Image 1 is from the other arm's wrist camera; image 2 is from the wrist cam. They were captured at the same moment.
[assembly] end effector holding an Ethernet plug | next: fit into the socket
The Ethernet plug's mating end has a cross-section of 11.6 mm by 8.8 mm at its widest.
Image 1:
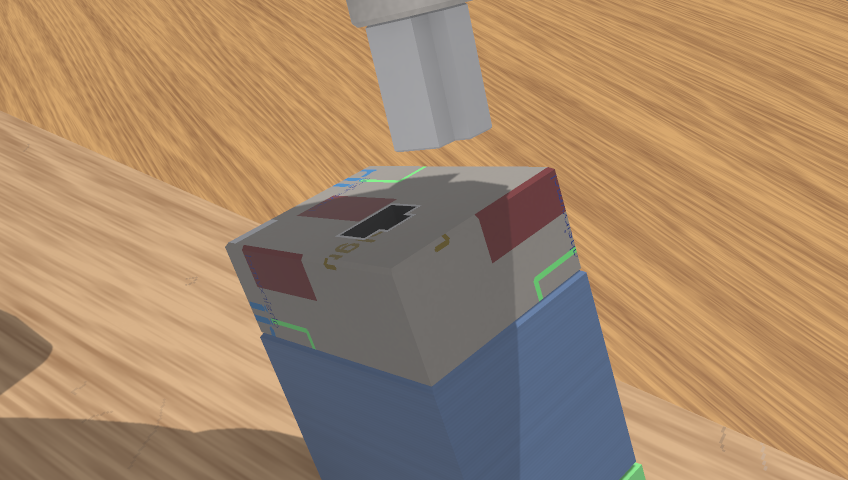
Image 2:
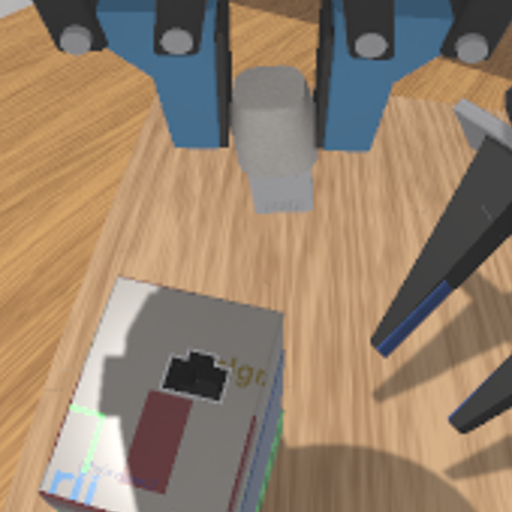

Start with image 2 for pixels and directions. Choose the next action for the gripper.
Tilt the Ethernet plug's rear end 6° right, pivoting on its leading end. Twist it 13° clockwise, as seen from its rear end. Shift the Ethernet plug 20.2 mm left and 30.2 mm to the near side. Then slide it straight in.
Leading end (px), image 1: [444, 137]
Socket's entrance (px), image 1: [378, 220]
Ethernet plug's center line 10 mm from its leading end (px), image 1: [426, 56]
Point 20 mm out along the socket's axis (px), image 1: [339, 109]
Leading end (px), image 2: [284, 200]
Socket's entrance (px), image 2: [195, 378]
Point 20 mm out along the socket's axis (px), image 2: [186, 337]
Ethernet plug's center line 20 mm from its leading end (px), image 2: [275, 134]
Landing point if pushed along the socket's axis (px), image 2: [283, 247]
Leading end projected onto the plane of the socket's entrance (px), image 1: [485, 269]

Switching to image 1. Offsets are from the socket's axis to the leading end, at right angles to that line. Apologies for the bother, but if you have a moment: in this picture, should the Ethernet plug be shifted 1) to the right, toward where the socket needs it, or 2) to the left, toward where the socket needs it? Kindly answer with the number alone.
2

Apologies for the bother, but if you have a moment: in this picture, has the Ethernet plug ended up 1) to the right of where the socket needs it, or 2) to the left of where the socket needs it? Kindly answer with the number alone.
1
